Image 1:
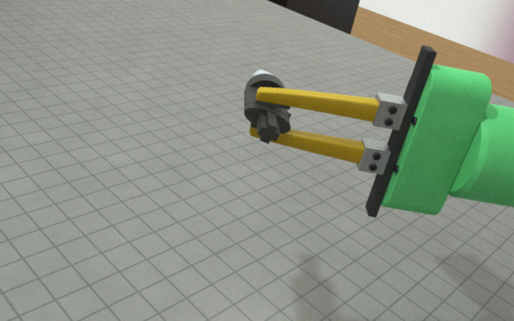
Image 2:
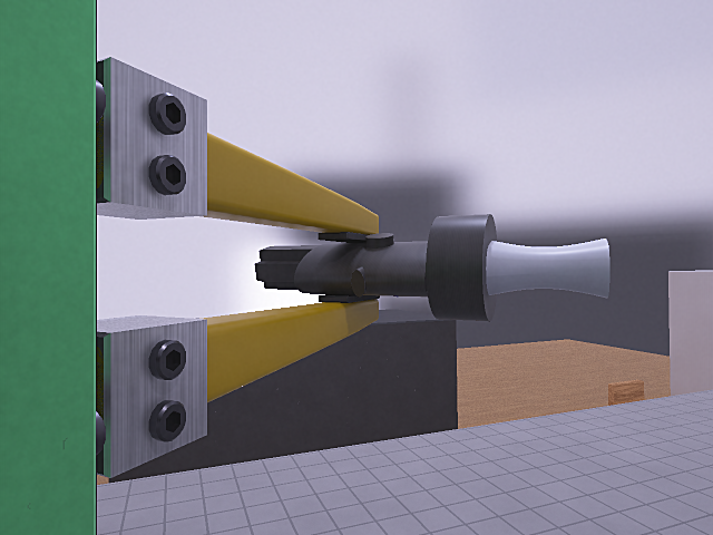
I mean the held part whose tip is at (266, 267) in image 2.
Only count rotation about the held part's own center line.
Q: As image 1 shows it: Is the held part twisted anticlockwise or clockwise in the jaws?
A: clockwise

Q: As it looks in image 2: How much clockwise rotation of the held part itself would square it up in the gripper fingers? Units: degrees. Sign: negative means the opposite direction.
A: 14

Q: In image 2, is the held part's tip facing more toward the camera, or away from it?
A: away
